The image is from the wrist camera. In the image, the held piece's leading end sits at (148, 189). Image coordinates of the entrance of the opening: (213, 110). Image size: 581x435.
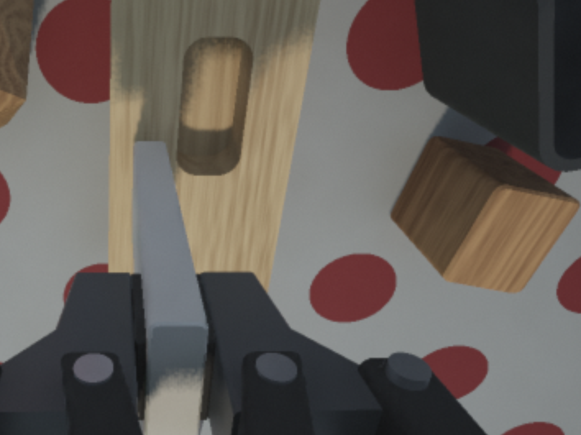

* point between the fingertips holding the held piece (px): (163, 309)
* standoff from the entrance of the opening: 0.0018 m
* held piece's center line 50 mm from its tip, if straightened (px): (166, 339)
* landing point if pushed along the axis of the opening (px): (147, 186)

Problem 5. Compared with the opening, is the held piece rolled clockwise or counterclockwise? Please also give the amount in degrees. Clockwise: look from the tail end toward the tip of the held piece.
counterclockwise, 1°

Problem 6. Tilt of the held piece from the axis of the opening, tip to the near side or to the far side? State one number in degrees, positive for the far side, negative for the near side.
2

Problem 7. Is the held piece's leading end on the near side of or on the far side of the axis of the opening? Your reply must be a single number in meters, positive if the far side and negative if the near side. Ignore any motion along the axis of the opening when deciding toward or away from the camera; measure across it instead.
0.0138

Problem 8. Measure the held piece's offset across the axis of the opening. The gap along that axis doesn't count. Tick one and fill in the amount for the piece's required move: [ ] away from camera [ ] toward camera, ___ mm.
Toward camera, 13.8 mm
